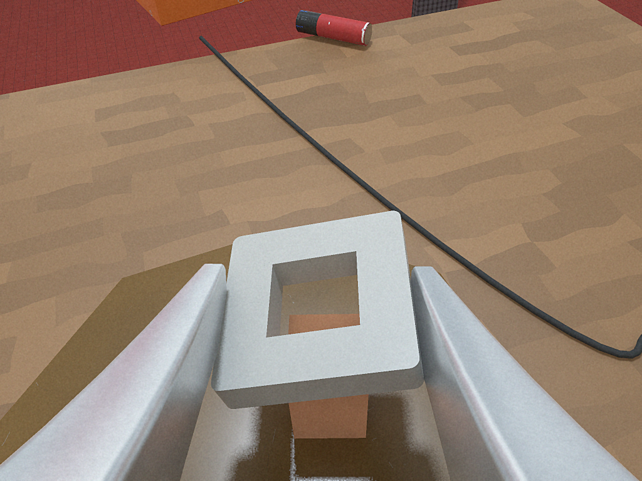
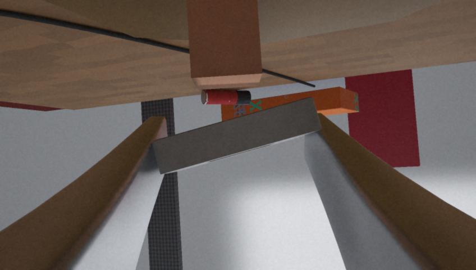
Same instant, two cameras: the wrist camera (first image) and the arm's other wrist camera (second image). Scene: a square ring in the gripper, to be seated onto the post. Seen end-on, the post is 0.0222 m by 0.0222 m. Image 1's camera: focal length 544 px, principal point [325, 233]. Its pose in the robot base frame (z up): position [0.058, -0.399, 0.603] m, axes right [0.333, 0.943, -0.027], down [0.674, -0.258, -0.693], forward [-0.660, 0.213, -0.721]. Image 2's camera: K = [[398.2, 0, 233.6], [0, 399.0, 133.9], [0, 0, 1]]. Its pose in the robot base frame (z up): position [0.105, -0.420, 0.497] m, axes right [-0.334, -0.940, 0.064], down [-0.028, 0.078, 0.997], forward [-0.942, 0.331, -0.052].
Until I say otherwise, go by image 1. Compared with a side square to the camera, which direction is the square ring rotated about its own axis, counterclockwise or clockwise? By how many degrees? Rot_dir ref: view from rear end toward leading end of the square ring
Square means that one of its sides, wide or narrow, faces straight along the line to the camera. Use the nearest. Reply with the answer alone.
clockwise, 19°

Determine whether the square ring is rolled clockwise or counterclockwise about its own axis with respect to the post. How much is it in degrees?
0°

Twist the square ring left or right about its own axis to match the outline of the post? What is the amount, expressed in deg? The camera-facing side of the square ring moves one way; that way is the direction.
0°

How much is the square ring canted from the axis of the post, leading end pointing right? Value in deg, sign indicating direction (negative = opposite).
12

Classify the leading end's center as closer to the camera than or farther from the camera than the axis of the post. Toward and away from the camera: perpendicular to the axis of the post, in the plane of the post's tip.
farther
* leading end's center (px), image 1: [322, 314]
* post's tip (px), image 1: [327, 347]
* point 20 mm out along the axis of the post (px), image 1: [325, 304]
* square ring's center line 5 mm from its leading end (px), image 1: [317, 303]
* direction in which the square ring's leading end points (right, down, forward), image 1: [0.23, 0.67, 0.71]
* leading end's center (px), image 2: [232, 125]
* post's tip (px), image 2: [227, 82]
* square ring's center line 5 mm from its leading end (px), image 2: [236, 139]
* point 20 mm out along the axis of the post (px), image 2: [231, 141]
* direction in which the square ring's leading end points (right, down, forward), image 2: [-0.27, -0.96, 0.06]
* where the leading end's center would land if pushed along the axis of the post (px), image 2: [229, 82]
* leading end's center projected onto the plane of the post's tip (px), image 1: [324, 344]

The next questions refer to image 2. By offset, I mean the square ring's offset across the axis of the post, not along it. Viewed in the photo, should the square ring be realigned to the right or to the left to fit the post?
Left
